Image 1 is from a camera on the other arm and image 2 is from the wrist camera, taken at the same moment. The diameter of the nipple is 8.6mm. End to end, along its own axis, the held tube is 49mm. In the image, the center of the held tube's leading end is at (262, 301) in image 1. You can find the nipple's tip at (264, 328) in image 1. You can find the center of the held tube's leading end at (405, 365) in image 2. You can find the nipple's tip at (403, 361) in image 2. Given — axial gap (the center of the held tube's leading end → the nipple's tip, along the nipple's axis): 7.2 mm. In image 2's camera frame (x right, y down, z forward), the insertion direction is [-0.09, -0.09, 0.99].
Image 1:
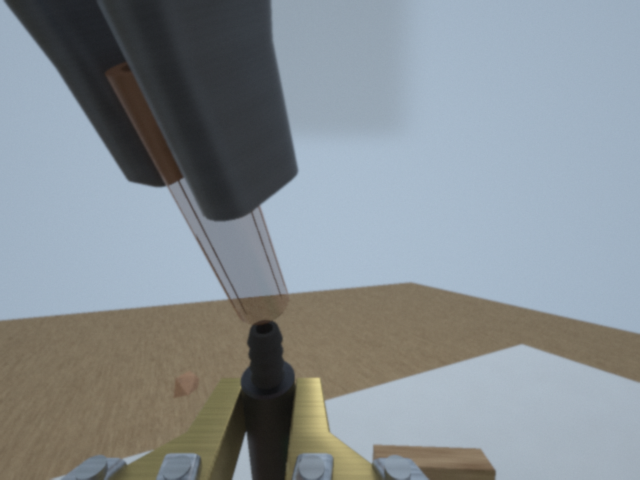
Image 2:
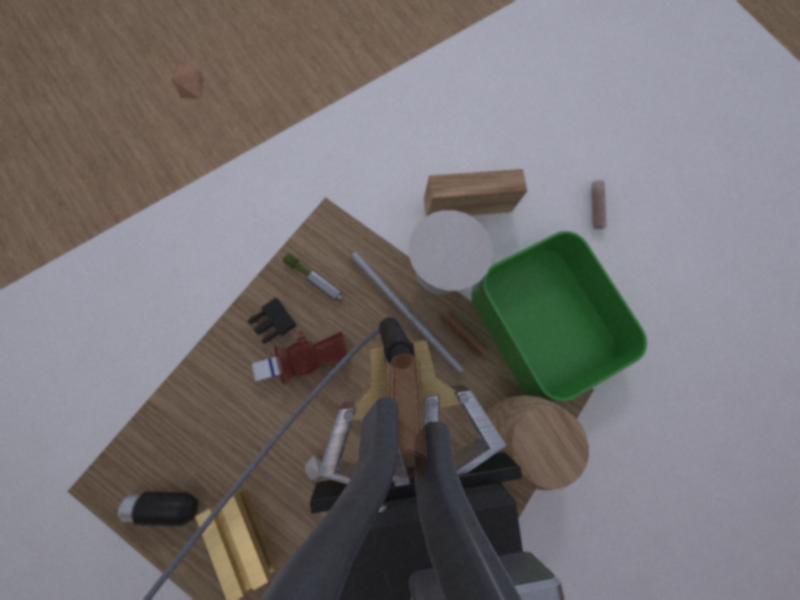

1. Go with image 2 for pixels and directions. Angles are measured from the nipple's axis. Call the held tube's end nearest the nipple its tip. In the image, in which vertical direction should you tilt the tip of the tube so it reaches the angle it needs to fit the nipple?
Down

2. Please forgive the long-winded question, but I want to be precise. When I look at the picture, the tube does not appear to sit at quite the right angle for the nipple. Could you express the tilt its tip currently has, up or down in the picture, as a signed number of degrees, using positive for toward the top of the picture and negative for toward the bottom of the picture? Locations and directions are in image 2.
+23°
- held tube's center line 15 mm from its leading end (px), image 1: (243, 256)
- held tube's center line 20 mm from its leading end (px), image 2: (405, 398)
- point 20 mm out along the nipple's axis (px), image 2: (408, 373)
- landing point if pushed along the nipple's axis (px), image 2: (403, 361)
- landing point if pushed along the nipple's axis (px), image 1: (264, 328)
